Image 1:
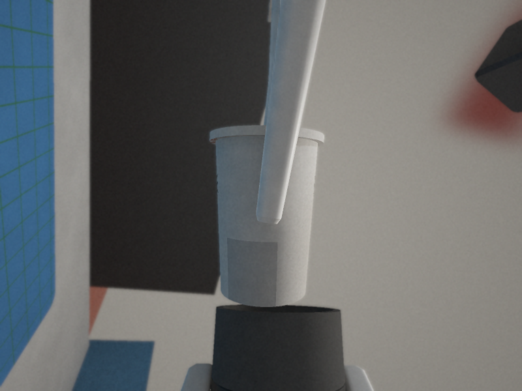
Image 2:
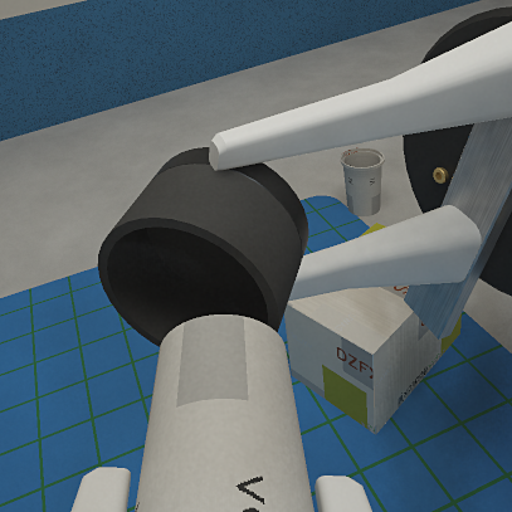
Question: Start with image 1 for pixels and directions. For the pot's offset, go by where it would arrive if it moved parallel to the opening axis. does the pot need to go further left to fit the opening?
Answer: no
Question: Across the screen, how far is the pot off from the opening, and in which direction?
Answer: 4 mm to the left
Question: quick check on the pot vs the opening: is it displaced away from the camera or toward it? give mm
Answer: toward the camera, 10 mm
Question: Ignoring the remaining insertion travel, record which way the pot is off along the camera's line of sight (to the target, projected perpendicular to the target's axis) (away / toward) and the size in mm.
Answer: Toward, 10 mm
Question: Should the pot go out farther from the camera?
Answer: Yes
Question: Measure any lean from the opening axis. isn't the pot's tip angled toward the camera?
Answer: no
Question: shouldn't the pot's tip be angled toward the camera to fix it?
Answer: yes
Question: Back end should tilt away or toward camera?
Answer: away
